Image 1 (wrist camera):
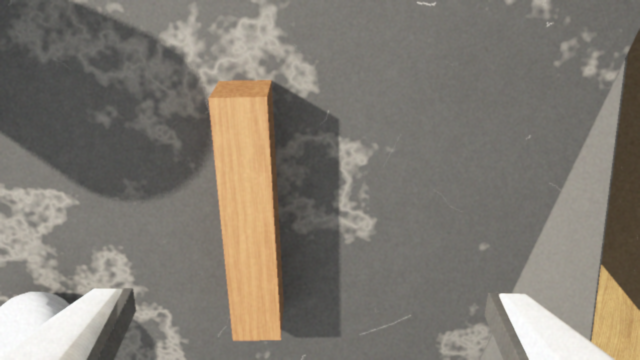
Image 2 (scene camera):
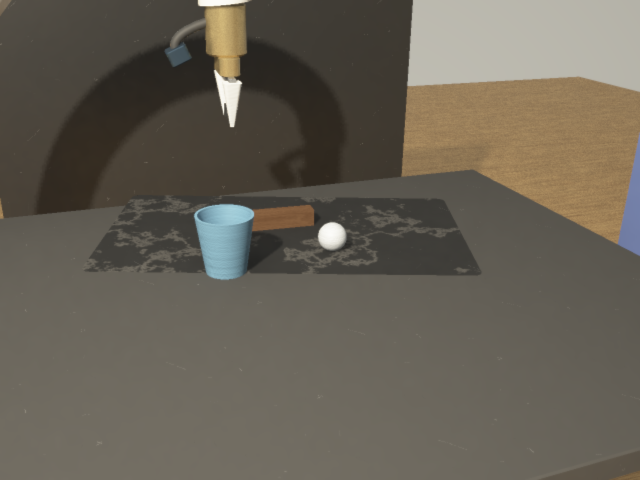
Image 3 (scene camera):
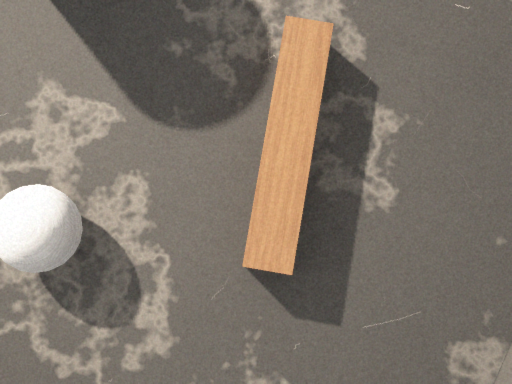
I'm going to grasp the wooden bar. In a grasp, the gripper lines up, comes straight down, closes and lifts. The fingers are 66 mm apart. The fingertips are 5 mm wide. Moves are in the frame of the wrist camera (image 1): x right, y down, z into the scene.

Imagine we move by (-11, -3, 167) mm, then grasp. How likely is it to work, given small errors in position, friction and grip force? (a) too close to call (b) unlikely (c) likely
a

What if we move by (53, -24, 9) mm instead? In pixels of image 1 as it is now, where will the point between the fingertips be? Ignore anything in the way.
(572, 176)
